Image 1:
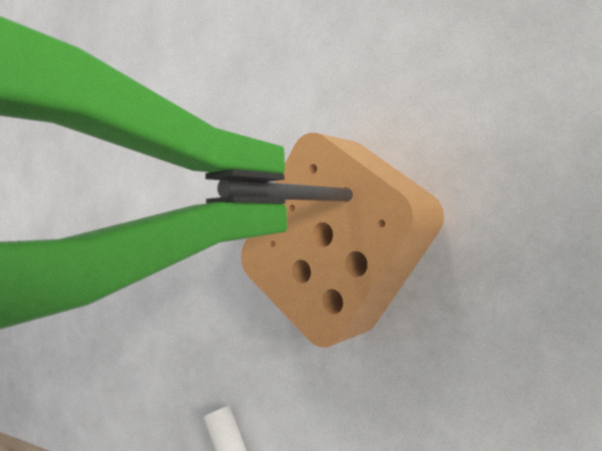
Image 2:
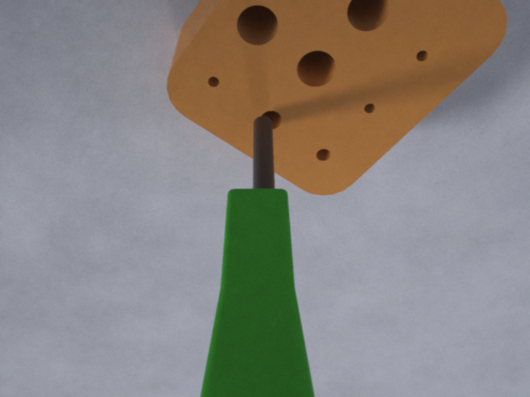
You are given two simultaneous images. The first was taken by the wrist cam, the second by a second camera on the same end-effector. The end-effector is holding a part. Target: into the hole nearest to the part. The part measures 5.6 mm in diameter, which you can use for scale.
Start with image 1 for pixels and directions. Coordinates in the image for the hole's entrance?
(345, 194)
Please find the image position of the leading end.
(347, 194)
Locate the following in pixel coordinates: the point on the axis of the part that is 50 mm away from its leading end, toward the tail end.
(264, 190)
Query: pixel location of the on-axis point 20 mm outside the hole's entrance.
(317, 193)
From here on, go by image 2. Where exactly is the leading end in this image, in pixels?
(262, 124)
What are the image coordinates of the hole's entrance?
(271, 120)
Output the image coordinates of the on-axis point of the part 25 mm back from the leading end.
(263, 175)
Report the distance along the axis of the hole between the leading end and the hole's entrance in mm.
2.8 mm
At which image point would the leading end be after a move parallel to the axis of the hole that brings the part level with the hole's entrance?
(262, 119)
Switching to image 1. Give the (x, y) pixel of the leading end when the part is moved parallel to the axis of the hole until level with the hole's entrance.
(350, 195)
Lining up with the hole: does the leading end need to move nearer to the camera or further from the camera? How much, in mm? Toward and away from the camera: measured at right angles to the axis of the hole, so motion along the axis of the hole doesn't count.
further, 2.4 mm
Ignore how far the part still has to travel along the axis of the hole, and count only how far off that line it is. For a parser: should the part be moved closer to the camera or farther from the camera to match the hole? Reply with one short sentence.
It should be moved farther from the camera.
